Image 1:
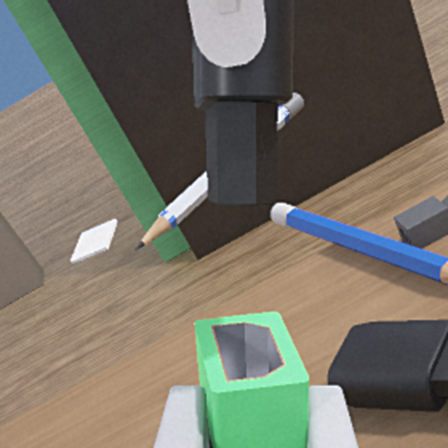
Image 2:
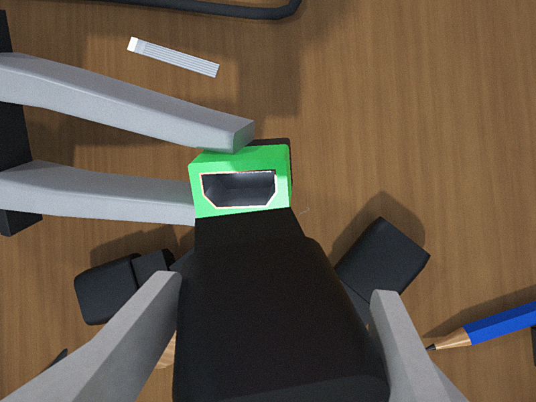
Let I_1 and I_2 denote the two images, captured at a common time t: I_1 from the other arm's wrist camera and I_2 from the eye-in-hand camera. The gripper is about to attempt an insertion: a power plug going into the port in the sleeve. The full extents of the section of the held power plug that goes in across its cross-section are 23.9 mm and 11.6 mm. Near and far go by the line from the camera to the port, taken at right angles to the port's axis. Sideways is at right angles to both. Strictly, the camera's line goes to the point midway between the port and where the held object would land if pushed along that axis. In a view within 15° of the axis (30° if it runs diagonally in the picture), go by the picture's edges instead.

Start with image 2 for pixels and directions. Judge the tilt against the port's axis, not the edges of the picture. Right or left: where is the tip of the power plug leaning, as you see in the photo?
left
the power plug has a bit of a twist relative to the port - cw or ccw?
cw
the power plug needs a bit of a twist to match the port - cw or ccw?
ccw
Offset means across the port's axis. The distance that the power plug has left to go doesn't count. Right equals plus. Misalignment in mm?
6.3 mm
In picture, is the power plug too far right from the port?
Yes
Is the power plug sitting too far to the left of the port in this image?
No
